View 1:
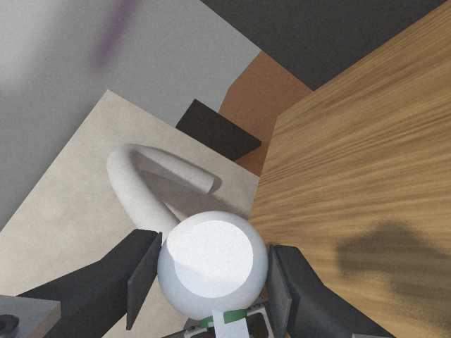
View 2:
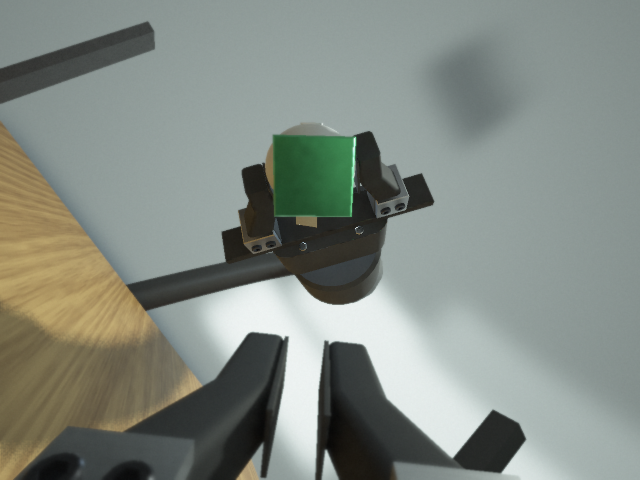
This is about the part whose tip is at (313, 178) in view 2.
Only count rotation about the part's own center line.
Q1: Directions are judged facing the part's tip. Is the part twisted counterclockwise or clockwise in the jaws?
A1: clockwise
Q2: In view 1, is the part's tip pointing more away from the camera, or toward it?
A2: away
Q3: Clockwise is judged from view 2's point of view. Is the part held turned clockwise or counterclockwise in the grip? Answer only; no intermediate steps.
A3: clockwise
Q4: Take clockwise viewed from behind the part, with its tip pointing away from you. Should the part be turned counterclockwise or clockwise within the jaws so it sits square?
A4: clockwise
